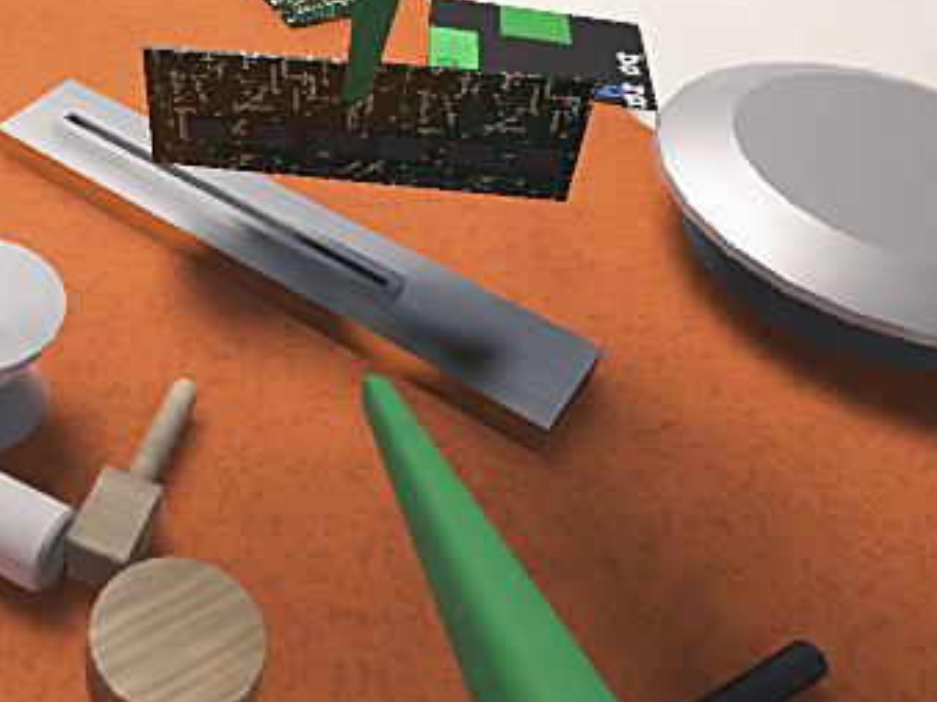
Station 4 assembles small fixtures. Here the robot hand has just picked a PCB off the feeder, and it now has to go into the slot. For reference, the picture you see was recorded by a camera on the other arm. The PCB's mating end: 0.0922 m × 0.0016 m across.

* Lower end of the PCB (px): (352, 179)
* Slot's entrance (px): (216, 192)
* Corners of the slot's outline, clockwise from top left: (70, 120), (76, 115), (383, 275), (377, 281)
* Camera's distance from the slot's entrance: 29.7 cm
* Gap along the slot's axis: 1.45 cm
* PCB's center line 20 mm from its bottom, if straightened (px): (367, 108)
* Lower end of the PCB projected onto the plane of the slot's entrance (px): (342, 227)
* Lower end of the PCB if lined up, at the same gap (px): (222, 145)

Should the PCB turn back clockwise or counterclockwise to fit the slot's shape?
clockwise

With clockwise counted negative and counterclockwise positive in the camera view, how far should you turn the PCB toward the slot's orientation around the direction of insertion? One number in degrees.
-26.4°

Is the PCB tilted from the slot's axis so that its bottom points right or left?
Right

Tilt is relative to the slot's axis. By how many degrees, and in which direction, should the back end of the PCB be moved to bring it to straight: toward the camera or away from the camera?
9.9°, away from the camera

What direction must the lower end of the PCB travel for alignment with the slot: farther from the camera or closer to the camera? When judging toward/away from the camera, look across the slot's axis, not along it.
Farther

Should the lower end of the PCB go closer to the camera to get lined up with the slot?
No
